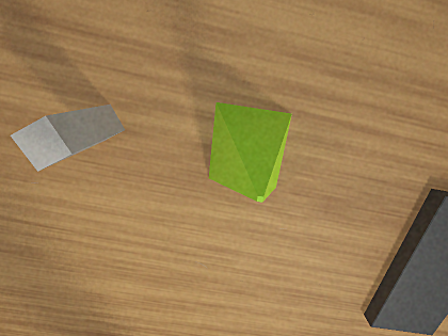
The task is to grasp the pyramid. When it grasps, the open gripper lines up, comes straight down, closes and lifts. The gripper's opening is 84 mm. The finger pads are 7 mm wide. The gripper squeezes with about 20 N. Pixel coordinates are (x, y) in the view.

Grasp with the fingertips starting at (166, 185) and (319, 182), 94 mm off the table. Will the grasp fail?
No
